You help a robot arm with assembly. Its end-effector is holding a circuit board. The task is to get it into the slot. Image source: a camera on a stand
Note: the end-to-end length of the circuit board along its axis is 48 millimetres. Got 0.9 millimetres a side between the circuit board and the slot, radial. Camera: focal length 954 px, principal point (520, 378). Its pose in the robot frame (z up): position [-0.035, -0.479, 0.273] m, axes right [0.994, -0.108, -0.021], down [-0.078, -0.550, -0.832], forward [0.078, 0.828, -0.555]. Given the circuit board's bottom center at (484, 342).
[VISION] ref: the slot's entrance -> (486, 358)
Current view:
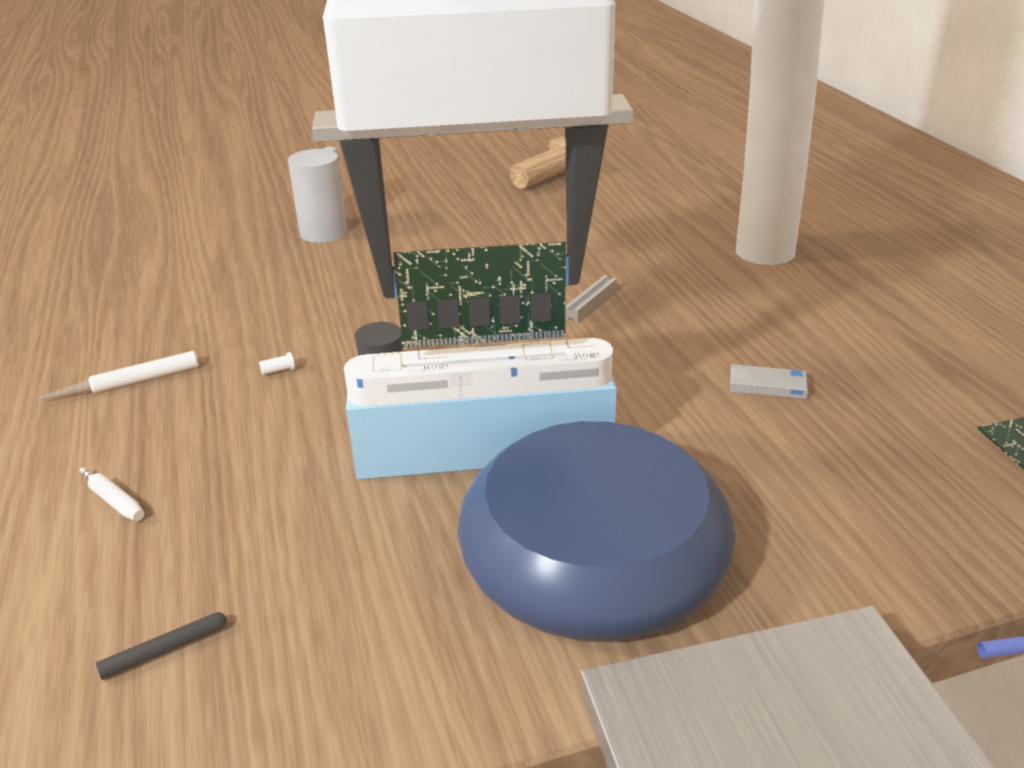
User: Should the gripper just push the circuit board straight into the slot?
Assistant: Yes. It's lined up and straight, so push it straight in.
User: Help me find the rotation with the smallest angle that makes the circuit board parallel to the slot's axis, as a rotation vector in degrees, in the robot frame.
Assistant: [0, 0, 0]
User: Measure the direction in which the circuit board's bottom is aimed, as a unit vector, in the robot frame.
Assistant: [0.00, 0.00, -1.00]
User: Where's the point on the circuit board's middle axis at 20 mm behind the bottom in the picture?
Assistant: (482, 304)
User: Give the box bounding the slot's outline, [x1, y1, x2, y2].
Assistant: [403, 350, 567, 366]
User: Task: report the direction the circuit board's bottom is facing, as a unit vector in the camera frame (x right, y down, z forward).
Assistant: [0.02, 0.83, 0.55]
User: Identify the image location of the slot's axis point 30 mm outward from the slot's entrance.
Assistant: (483, 302)
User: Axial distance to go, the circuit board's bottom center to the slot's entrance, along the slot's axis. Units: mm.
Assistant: 9.4 mm
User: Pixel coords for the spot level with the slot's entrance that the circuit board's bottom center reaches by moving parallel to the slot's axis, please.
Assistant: (485, 359)
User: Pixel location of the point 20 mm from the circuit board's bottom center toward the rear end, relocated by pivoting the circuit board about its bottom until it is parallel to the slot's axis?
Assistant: (482, 304)
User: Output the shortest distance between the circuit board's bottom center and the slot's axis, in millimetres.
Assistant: 0.6
